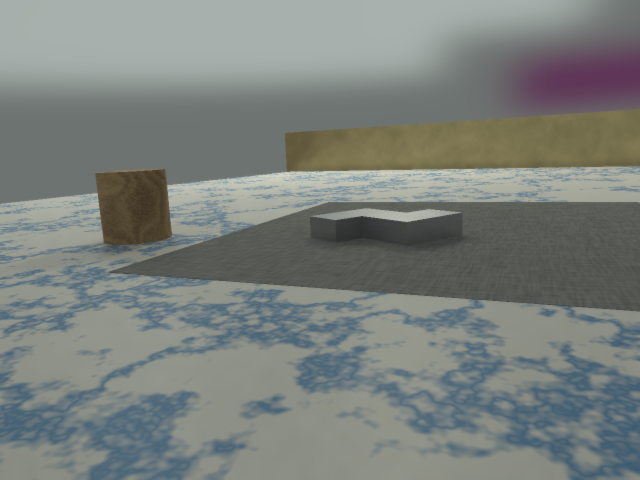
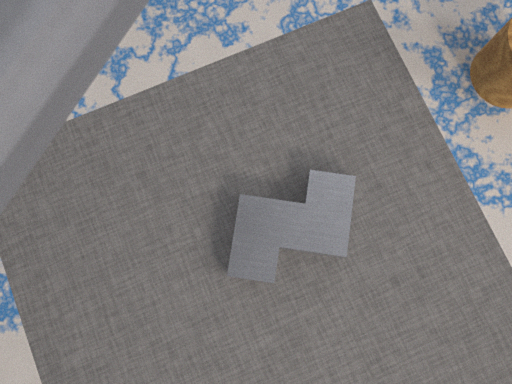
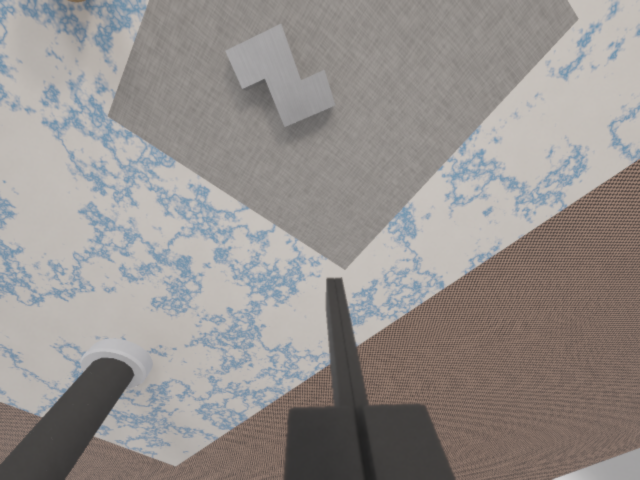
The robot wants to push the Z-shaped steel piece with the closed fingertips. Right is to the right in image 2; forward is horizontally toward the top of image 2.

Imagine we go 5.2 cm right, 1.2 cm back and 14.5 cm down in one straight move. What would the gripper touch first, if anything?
Nothing
